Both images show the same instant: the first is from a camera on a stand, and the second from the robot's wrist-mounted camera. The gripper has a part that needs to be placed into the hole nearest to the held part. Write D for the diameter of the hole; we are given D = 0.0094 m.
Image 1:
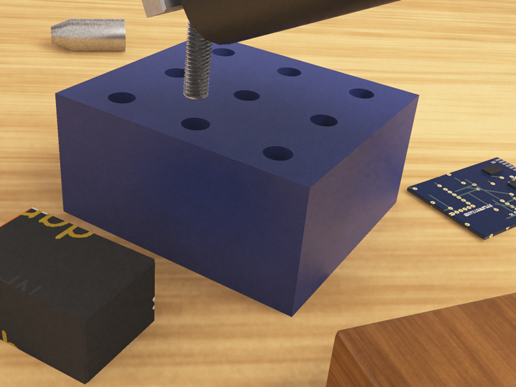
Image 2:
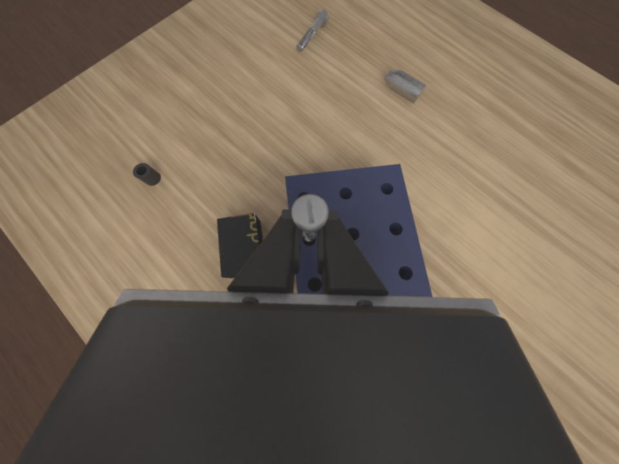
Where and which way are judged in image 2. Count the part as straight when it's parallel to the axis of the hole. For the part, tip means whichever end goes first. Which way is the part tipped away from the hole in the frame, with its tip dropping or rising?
rising
